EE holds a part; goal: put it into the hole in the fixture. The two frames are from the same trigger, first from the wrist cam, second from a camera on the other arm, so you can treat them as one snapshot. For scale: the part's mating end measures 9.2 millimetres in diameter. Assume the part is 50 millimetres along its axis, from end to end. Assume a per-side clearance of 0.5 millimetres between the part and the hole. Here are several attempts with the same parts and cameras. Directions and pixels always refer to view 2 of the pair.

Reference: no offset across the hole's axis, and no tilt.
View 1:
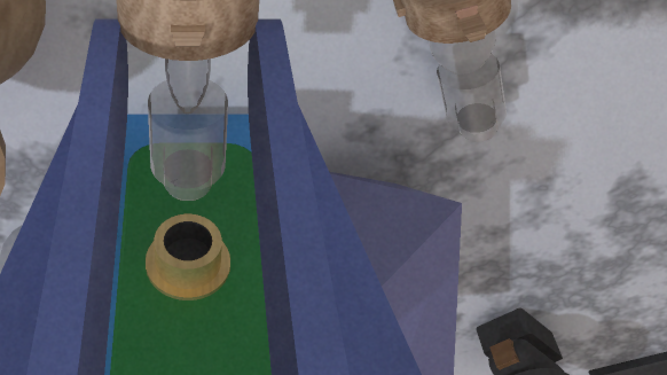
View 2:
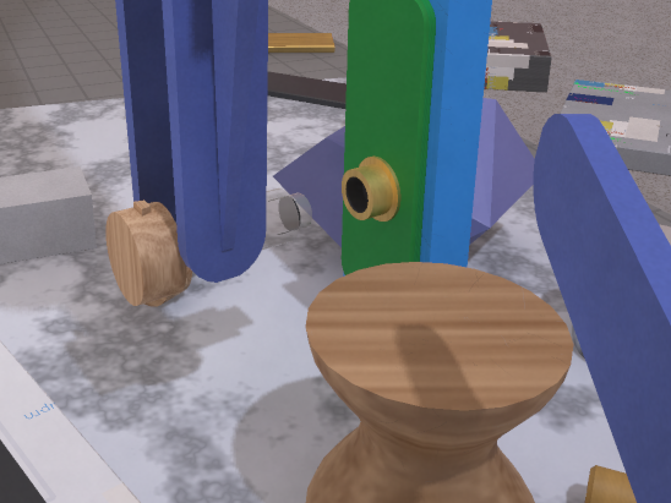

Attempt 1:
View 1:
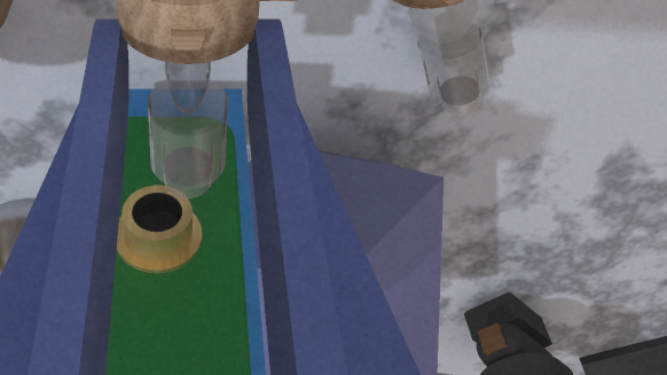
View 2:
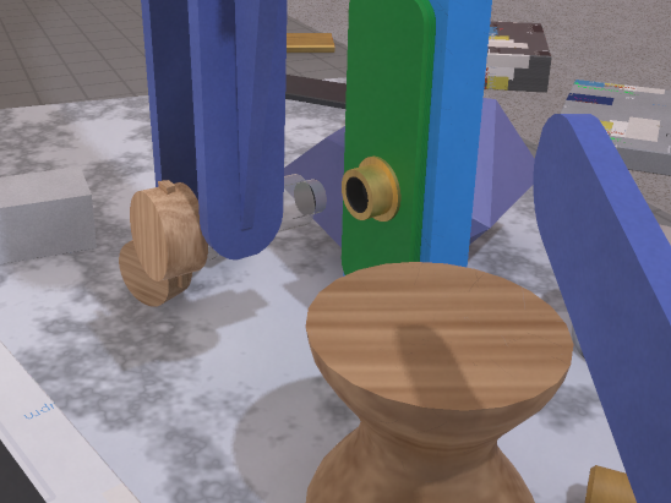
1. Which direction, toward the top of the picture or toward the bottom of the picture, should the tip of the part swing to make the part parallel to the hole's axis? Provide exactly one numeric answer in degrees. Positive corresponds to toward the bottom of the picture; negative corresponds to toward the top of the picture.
-1
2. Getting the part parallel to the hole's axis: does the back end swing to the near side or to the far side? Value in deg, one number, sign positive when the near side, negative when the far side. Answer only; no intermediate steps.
-1
